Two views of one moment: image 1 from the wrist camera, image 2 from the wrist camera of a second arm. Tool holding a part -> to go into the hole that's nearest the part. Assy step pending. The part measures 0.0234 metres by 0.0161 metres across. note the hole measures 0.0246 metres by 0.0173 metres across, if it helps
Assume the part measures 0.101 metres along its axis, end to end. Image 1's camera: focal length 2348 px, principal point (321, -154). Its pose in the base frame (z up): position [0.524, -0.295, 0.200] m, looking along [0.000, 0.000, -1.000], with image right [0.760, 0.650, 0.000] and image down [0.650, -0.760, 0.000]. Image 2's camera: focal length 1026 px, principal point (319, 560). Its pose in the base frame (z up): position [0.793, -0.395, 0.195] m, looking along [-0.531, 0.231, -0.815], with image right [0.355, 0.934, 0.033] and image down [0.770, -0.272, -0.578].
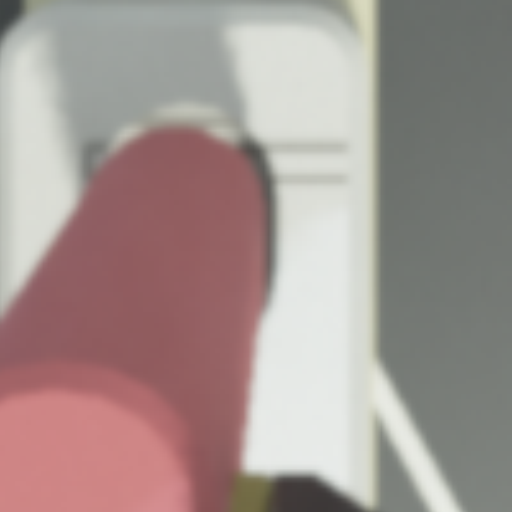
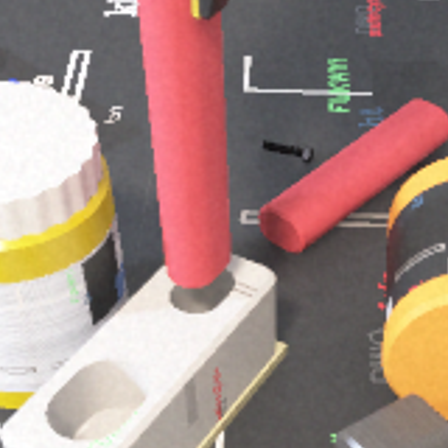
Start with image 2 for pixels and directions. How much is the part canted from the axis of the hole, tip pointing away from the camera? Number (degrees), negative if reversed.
0
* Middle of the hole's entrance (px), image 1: (187, 234)
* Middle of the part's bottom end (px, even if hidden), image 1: (176, 251)
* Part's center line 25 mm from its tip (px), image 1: (158, 304)
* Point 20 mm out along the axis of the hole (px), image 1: (174, 272)
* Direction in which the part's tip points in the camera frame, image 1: [0.00, 0.00, 1.00]
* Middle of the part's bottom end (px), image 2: (199, 266)
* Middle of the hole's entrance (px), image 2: (202, 289)
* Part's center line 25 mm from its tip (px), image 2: (194, 197)
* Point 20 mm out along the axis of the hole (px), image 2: (198, 236)
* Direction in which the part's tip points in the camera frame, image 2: [-0.04, 0.58, 0.82]
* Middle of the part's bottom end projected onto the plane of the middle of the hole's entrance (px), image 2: (201, 288)
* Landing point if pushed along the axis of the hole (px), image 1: (182, 235)
